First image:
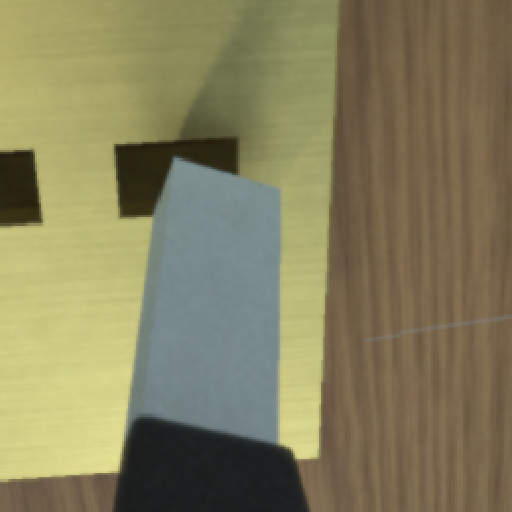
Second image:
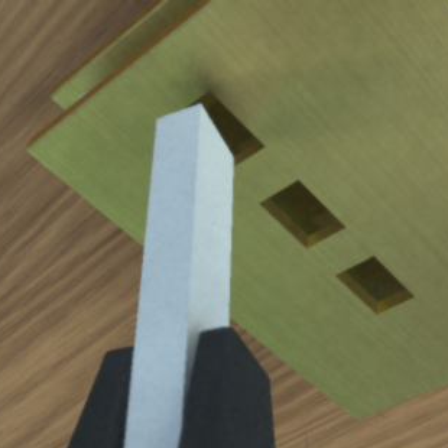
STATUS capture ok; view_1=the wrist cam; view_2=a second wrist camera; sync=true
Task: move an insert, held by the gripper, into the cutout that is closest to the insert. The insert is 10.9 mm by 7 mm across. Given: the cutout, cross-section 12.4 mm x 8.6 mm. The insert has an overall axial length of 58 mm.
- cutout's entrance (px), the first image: (177, 178)
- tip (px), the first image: (216, 202)
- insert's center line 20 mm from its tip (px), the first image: (207, 333)
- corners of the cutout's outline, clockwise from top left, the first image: (113, 144), (238, 136), (239, 211), (119, 219)
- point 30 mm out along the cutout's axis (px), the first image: (200, 363)
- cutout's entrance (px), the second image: (218, 133)
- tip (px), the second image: (196, 138)
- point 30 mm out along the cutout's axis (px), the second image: (183, 273)
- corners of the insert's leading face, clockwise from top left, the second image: (156, 118), (200, 103), (233, 157), (191, 170)
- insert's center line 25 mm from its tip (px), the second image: (188, 267)
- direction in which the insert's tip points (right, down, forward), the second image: [-0.02, -0.83, 0.55]
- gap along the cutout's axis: 0.51 cm
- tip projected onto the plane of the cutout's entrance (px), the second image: (201, 117)
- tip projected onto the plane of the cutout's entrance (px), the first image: (212, 175)
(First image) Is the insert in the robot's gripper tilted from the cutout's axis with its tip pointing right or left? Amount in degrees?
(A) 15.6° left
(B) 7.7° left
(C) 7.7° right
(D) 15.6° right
C
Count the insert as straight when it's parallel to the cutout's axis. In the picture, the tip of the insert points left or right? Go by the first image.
right
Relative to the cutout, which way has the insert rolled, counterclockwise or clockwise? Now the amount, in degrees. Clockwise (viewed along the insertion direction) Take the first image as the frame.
18.5° clockwise
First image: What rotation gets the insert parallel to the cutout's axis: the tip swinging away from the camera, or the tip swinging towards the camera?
away
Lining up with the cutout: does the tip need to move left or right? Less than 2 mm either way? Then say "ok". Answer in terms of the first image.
left
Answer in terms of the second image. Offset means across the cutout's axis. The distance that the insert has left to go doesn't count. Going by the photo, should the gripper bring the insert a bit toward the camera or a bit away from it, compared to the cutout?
A bit away from the camera, 1.9 mm.
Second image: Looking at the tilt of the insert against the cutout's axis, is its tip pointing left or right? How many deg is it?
7.7° left
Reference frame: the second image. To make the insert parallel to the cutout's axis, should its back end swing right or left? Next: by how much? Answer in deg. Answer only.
7.7° left
